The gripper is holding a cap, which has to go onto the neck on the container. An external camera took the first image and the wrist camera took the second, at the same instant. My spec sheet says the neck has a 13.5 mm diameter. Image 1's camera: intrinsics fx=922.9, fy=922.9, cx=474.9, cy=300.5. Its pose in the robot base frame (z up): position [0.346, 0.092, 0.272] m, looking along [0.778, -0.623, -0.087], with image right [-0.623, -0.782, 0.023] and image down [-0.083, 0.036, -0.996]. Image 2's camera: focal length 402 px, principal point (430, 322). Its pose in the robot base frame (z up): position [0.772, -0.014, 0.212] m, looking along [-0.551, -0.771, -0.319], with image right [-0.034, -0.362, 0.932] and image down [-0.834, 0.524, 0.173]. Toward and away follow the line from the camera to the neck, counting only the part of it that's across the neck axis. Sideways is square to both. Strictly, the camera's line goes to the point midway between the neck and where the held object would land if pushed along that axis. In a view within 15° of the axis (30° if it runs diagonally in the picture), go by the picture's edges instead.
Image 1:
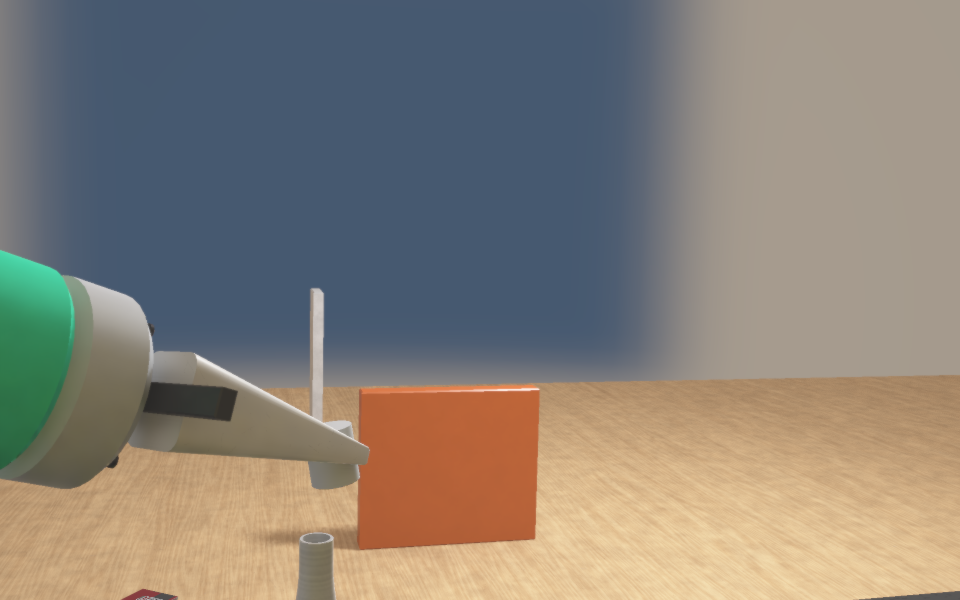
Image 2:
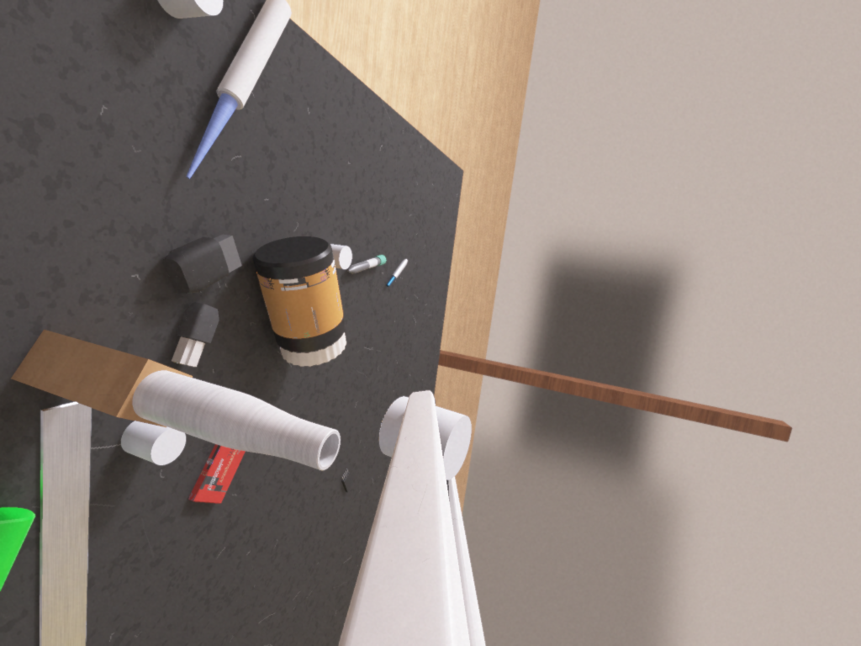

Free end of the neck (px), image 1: (316, 538)
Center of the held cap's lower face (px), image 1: (335, 481)
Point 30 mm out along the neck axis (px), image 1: (317, 464)
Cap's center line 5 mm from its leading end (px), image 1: (334, 469)
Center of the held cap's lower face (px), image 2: (396, 425)
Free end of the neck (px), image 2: (329, 450)
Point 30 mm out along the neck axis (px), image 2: (411, 476)
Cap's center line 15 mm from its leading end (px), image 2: (435, 439)
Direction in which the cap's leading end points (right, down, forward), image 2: [-0.87, -0.18, 0.47]
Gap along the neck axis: 19.4 mm
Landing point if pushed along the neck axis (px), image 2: (345, 411)
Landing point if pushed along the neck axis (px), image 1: (335, 527)
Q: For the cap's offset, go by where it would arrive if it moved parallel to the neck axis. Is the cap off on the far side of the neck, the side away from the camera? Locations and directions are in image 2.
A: Yes
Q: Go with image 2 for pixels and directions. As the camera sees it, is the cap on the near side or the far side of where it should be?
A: the far side
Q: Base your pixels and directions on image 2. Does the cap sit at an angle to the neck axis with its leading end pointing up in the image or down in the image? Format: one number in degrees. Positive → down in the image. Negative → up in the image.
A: -4
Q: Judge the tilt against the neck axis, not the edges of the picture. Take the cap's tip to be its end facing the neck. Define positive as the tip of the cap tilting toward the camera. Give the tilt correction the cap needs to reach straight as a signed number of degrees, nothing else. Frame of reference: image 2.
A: 9
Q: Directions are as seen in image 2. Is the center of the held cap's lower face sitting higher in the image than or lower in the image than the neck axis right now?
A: Higher
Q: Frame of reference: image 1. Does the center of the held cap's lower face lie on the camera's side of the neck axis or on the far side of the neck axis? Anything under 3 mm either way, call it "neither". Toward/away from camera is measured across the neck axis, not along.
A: Far side
